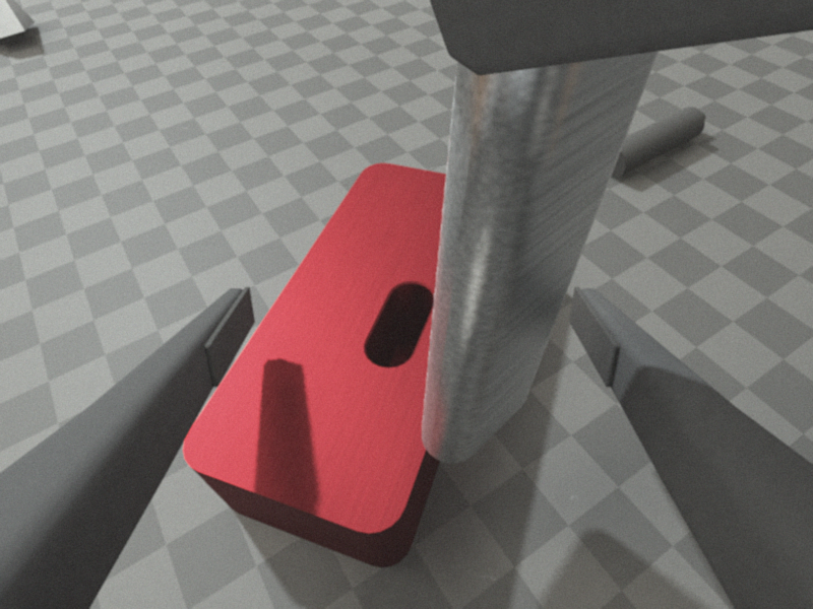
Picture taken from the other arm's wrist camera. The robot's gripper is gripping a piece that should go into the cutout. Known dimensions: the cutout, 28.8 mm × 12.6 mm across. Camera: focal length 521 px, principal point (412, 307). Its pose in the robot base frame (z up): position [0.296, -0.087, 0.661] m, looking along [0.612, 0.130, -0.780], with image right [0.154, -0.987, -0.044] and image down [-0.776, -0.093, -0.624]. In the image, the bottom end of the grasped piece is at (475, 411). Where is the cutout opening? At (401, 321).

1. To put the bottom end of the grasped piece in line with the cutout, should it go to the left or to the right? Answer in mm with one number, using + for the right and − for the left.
-17.5

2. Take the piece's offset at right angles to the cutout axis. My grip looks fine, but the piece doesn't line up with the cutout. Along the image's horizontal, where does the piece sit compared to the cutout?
To the right of it.

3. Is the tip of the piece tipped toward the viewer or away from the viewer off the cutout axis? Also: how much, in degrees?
2° toward

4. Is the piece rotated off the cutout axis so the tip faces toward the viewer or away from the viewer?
toward

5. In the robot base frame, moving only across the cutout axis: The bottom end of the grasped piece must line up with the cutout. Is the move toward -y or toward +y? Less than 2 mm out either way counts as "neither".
+y

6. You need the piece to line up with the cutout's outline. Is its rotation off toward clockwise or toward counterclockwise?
It's off toward clockwise.

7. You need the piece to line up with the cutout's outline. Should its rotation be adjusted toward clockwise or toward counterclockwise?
It should be adjusted toward counterclockwise.

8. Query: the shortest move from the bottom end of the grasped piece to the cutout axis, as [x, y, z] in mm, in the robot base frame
[27.7, 21.7, 0.0]

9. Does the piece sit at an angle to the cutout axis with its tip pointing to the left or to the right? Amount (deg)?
4° left

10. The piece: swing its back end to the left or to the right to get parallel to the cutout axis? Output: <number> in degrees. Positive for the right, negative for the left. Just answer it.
-4

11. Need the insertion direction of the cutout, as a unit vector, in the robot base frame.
[0.00, 0.00, -1.00]

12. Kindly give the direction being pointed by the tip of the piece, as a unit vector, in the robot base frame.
[-0.05, 0.07, -1.00]

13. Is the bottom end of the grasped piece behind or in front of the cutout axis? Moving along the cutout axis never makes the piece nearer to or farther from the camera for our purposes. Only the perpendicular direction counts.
in front

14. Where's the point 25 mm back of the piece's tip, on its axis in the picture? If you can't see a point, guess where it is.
(492, 343)

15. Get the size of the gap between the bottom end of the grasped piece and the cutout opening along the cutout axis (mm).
7.1

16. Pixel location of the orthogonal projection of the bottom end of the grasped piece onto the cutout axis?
(399, 304)

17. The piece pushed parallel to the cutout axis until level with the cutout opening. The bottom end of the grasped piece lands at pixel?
(474, 426)
